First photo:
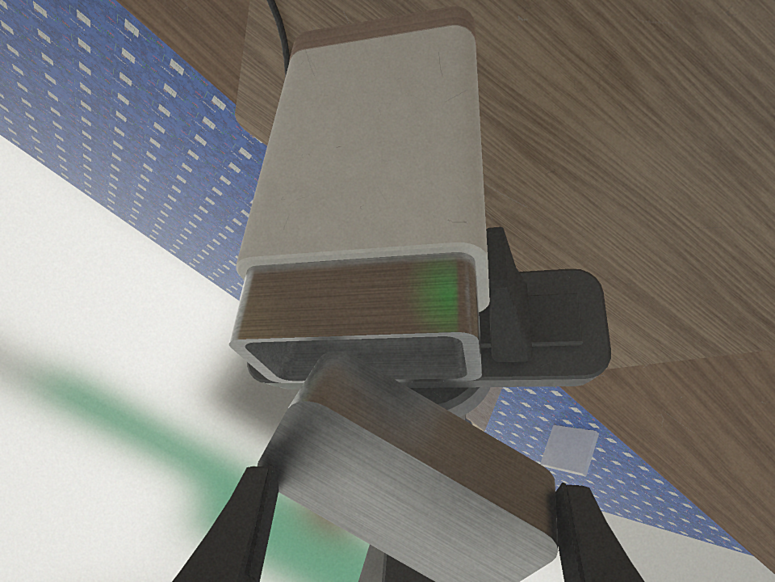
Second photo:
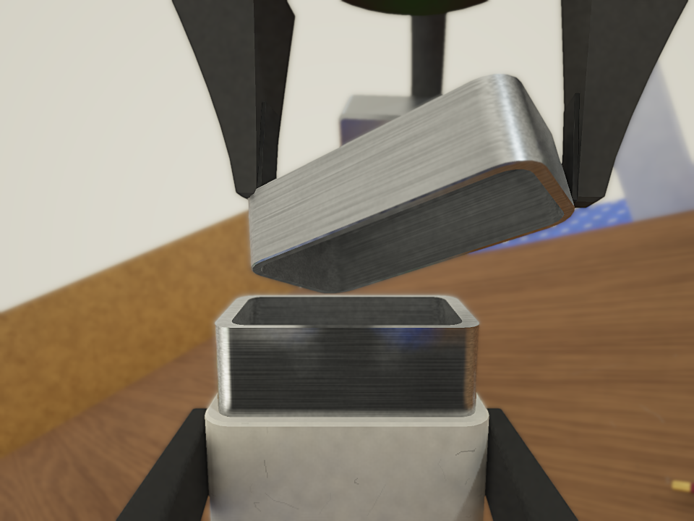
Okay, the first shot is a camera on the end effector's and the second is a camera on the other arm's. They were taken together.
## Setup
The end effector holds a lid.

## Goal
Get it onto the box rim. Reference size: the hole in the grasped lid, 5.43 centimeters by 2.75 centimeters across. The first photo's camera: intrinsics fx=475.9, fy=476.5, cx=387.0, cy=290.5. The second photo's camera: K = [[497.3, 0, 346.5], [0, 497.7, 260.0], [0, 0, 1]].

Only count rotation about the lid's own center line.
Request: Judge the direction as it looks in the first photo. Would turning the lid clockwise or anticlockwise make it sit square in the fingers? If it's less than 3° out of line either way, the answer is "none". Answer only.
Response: anticlockwise
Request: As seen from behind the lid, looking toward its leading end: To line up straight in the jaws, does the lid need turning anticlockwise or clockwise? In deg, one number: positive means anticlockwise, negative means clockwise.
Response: +25
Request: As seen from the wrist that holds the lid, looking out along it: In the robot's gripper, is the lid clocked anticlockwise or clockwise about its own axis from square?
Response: clockwise
